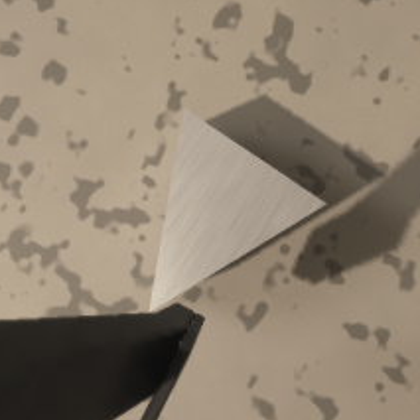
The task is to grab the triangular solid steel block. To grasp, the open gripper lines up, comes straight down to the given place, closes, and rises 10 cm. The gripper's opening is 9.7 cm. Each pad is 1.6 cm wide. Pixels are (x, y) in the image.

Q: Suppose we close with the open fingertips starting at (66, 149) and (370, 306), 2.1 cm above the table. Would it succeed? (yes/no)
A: yes
